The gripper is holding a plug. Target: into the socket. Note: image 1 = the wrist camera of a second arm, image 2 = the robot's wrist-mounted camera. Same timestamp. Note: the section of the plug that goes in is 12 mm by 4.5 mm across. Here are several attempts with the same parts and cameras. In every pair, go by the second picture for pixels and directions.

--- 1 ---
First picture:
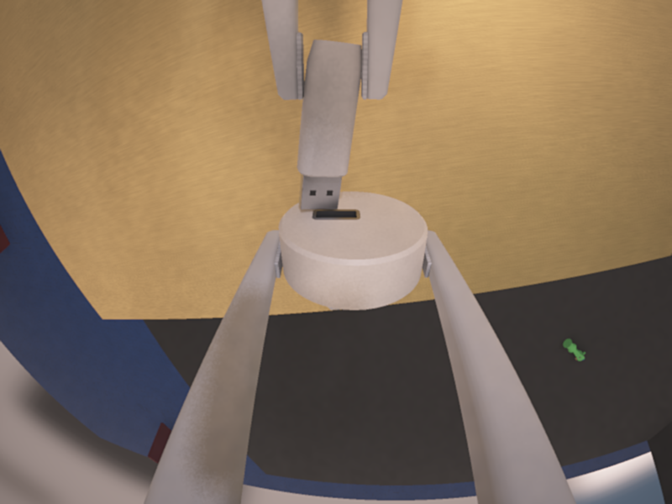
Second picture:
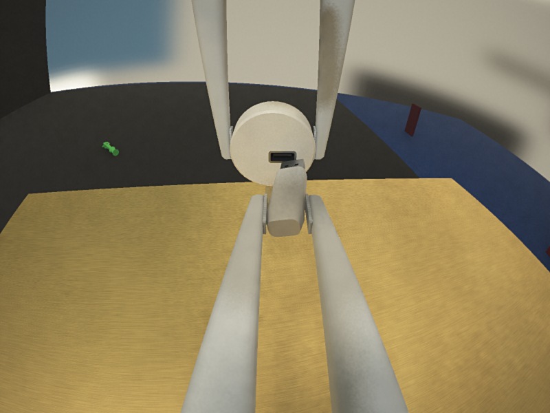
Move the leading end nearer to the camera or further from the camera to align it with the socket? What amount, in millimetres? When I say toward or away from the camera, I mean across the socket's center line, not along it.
nearer, 4 mm

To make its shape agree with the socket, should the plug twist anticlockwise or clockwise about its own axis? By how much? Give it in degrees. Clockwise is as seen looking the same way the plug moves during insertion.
clockwise, 14°

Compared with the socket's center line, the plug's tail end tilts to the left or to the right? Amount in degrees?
left, 7°

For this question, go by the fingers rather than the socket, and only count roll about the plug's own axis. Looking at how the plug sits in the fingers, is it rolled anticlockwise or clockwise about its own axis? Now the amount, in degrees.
anticlockwise, 14°

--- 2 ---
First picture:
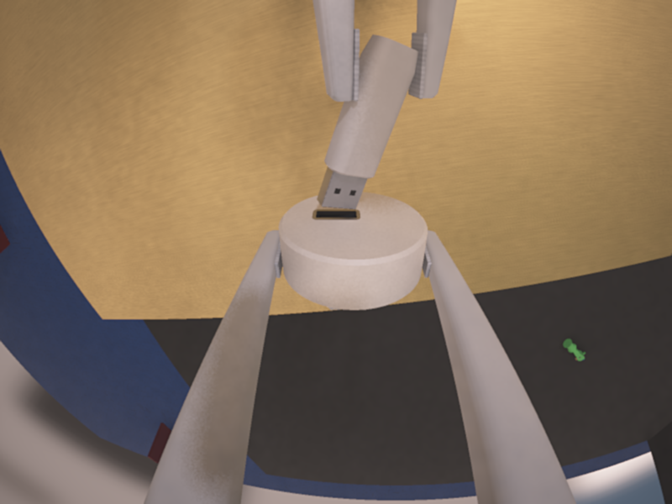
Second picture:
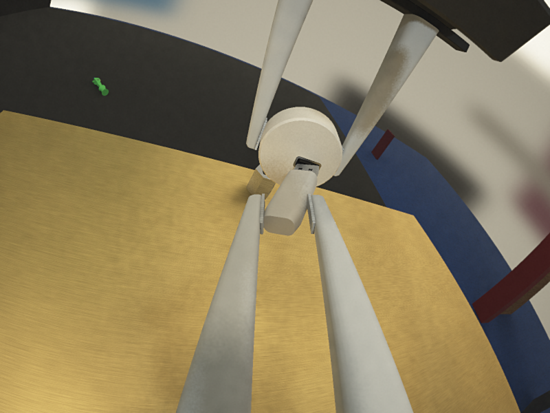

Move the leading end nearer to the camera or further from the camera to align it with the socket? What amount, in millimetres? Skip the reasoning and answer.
0 mm

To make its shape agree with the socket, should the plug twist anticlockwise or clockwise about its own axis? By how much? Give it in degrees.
clockwise, 25°

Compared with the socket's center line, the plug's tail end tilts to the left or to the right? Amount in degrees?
left, 15°

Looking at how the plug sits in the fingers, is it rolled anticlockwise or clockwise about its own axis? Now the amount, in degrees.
anticlockwise, 4°

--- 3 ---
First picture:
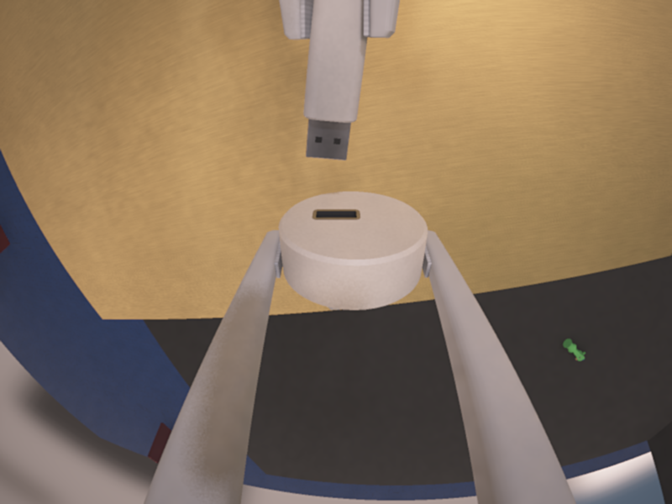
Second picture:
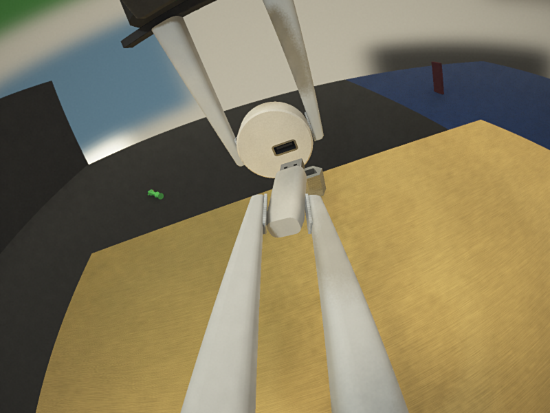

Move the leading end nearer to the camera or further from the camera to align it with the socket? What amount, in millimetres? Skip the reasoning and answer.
nearer, 2 mm

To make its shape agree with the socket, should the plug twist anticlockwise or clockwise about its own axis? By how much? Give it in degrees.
clockwise, 2°

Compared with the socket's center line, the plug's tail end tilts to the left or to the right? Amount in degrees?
left, 7°

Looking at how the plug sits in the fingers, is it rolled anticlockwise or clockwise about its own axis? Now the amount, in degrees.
anticlockwise, 23°
